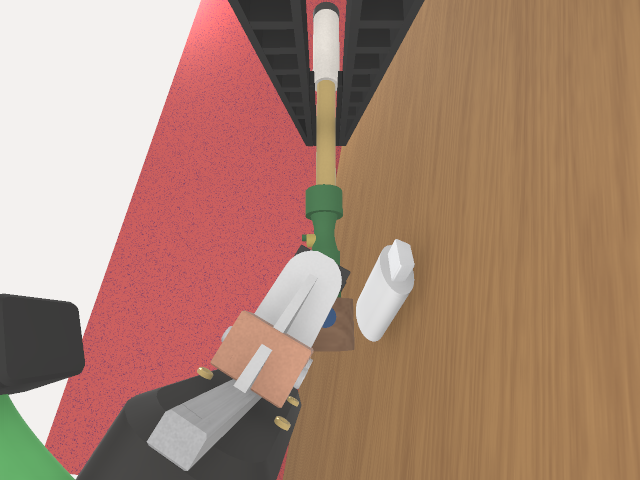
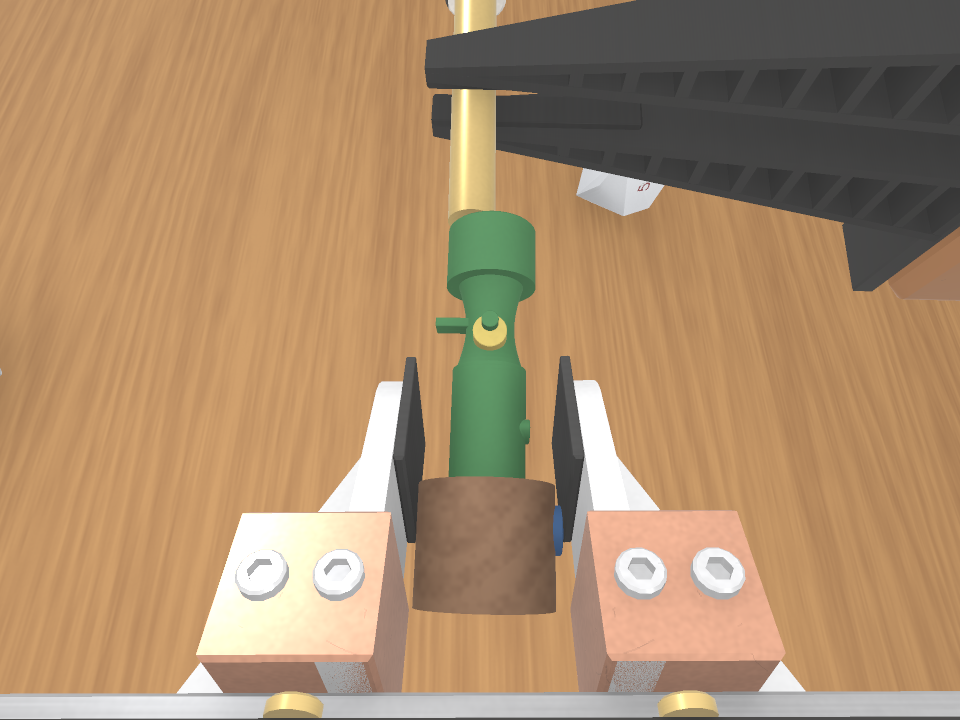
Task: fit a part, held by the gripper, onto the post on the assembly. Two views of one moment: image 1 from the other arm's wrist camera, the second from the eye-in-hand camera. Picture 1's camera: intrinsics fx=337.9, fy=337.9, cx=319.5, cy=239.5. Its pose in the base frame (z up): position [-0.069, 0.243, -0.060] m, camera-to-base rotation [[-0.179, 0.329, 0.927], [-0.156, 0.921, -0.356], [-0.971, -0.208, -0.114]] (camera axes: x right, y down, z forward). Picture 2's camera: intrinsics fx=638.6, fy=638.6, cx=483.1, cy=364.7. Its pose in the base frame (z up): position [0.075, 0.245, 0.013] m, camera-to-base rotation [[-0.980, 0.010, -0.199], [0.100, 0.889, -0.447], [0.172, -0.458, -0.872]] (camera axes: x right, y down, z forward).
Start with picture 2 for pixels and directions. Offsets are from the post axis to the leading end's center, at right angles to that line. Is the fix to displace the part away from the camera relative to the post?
Yes
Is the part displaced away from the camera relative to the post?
No
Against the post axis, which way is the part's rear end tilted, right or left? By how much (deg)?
Left, 1°
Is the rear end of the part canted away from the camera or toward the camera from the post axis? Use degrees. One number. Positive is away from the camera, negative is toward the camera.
+1
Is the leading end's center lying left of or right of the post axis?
Right
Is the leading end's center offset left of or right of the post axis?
Right
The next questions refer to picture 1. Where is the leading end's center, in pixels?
(323, 191)
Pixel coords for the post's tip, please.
(325, 189)
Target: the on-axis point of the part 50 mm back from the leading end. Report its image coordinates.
(325, 318)
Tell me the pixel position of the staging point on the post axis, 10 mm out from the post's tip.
(325, 211)
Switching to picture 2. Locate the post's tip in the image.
(471, 221)
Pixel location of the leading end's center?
(492, 232)
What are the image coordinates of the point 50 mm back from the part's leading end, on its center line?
(485, 531)
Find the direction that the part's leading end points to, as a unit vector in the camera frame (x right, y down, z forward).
[0.02, -0.95, 0.30]
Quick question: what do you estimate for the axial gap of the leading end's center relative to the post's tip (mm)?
2.5 mm
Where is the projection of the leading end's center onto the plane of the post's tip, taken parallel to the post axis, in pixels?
(492, 219)
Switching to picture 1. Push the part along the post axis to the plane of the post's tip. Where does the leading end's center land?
(323, 185)
